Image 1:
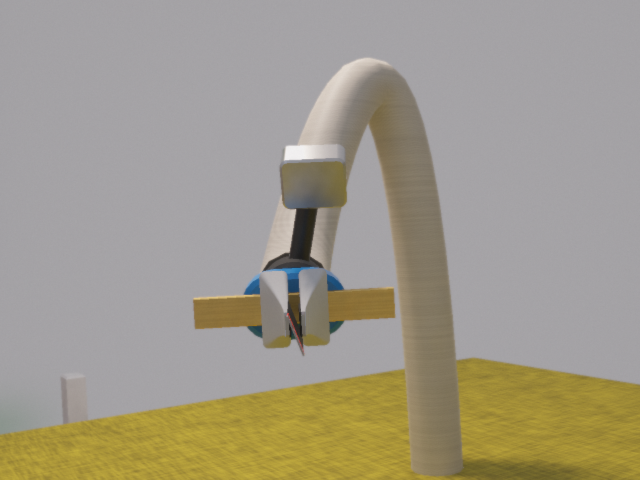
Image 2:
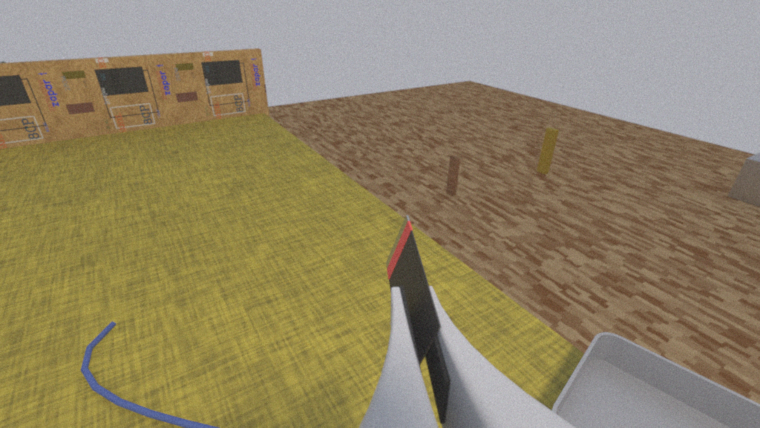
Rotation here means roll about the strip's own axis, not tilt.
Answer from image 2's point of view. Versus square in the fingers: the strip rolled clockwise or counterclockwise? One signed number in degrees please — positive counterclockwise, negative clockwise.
-19
